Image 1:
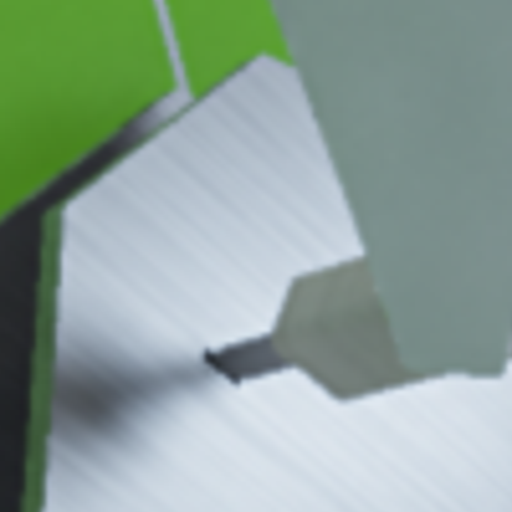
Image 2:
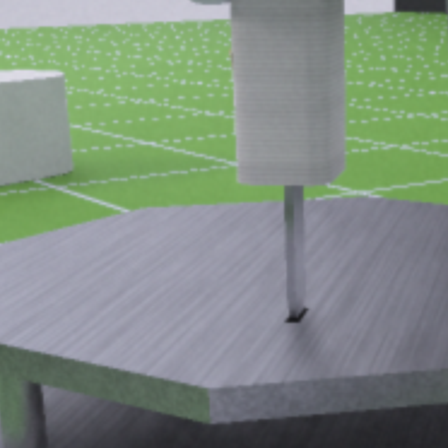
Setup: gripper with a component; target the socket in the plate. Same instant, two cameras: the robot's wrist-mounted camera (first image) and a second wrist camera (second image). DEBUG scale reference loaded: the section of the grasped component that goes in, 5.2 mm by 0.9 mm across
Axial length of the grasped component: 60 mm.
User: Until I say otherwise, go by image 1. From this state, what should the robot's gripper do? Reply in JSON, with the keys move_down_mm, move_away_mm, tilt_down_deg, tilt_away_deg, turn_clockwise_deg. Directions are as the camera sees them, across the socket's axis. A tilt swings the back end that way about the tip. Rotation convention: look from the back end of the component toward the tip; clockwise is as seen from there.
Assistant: {"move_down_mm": 0.0, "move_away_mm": 0.0, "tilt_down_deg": 0, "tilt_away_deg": 0, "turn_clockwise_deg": 0}
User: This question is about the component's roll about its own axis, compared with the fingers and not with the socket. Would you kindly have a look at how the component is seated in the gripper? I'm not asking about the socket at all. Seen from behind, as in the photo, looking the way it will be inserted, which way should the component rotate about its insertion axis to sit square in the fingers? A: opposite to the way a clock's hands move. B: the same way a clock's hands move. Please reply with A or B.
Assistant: A
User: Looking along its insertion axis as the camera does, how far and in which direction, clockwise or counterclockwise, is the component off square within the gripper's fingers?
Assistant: It's 10° clockwise off square in the fingers.
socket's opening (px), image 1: (222, 367)
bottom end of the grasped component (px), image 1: (223, 367)
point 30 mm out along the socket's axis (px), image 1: (430, 309)
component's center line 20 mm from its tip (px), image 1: (357, 329)
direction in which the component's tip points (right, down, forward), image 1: [-0.76, 0.22, 0.61]
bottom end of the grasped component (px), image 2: (297, 313)
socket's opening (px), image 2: (297, 314)
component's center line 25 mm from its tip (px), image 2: (290, 71)
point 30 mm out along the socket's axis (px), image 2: (289, 20)
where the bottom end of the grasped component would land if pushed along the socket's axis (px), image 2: (297, 314)
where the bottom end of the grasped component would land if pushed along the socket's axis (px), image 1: (222, 367)
